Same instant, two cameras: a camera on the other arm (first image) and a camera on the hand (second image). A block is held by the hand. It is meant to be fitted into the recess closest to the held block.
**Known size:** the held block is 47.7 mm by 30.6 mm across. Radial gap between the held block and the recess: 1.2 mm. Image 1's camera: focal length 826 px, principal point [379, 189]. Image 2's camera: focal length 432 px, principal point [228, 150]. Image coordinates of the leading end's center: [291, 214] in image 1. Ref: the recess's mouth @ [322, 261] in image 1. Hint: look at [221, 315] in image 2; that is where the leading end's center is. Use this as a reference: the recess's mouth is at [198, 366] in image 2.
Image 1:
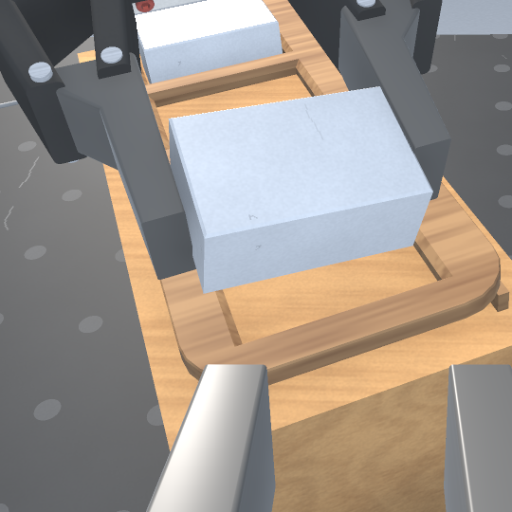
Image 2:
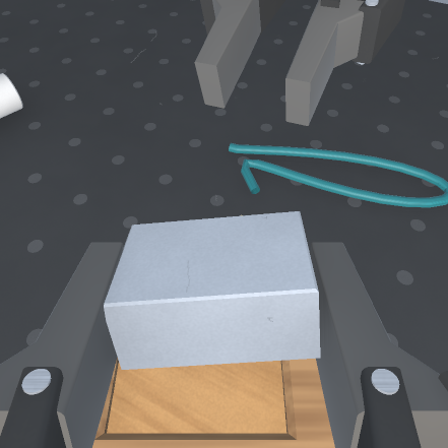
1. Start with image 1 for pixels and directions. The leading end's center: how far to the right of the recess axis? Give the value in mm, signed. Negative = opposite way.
-5.6
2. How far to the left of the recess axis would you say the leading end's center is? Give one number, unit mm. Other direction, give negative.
5.6
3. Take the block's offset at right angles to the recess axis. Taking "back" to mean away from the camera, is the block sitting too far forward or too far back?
too far forward
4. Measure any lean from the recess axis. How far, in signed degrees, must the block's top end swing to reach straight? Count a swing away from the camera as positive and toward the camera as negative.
+17°
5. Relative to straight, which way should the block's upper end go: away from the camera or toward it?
Its upper end should go away from the camera.
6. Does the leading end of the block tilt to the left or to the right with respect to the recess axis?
left
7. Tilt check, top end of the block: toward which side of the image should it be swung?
Left
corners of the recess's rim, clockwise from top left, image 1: [209, 250], [389, 198], [441, 273], [241, 338]
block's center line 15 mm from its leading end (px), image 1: [298, 173]
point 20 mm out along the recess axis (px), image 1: [314, 198]
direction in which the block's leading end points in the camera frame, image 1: [-0.17, 0.60, 0.78]
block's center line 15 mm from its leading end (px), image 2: [215, 272]
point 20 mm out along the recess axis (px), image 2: [195, 339]
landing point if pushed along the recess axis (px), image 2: [222, 346]
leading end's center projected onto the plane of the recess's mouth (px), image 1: [302, 284]
